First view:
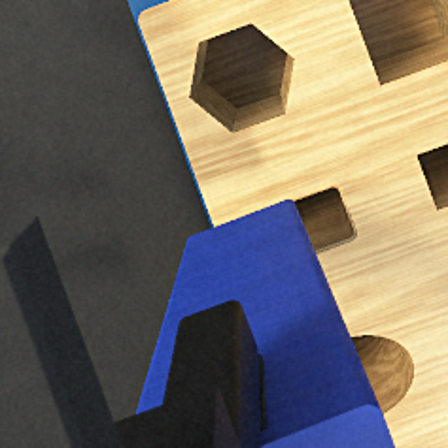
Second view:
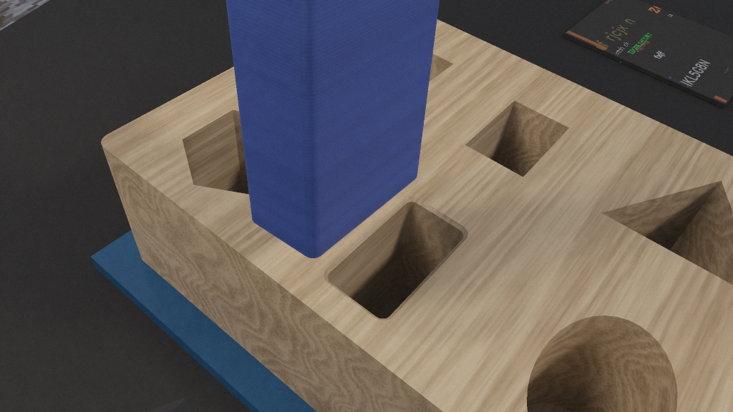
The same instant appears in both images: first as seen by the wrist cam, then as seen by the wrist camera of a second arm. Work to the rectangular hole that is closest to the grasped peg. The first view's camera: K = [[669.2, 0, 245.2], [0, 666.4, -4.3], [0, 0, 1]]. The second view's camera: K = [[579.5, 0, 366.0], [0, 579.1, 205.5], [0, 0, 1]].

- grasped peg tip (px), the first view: (249, 245)
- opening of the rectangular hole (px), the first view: (297, 229)
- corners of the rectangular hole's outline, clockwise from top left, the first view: (239, 221), (337, 186), (356, 236), (258, 272)
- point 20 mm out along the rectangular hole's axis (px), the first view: (301, 251)
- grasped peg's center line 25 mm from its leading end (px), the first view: (250, 269)
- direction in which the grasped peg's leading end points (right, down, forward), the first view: [-0.01, 0.11, 0.99]
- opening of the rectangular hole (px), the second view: (398, 252)
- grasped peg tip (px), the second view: (338, 195)
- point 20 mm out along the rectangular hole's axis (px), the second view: (408, 200)
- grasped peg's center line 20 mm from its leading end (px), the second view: (340, 117)
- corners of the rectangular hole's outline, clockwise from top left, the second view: (323, 275), (411, 196), (467, 231), (384, 320)
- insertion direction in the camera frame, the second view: [-0.07, 0.67, 0.74]
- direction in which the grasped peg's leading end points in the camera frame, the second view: [-0.04, 0.75, 0.66]
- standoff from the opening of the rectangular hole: 26 mm
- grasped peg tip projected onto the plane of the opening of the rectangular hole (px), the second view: (335, 266)
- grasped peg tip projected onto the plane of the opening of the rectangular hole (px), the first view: (250, 218)

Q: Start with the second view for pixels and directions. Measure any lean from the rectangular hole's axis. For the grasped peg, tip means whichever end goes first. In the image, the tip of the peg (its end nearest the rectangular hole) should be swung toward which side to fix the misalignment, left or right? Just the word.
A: left

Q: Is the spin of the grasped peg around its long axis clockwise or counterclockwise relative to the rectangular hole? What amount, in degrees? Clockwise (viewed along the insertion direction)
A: 0°

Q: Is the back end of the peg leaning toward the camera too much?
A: No

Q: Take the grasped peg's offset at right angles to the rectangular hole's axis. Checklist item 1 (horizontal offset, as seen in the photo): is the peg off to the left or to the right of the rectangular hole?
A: Left

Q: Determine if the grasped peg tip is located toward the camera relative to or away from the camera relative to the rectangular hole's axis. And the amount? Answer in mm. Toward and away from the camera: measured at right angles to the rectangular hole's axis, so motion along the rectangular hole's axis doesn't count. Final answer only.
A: toward, 7 mm

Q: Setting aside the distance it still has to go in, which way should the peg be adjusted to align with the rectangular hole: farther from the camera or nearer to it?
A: Farther

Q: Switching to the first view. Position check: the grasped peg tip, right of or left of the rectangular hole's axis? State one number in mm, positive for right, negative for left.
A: -16

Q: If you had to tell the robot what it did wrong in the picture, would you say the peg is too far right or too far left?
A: I'd say it's too far left.
